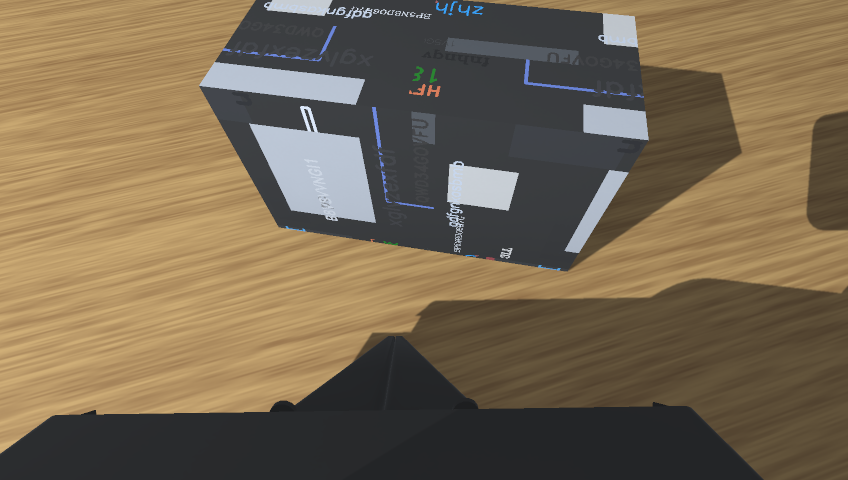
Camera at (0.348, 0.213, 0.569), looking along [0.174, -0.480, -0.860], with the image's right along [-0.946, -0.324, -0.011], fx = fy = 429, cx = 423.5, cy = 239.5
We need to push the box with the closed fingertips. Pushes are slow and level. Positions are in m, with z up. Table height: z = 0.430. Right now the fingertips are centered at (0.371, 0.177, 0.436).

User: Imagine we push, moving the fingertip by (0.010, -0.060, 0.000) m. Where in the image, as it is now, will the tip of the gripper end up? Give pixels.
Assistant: (427, 189)

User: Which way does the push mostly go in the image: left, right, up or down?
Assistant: up

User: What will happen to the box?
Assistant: It slides along with almost no turn.

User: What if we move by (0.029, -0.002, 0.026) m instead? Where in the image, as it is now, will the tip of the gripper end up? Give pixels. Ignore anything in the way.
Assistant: (295, 275)

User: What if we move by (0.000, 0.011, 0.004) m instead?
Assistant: (381, 371)

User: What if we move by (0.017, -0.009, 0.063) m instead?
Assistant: (314, 182)
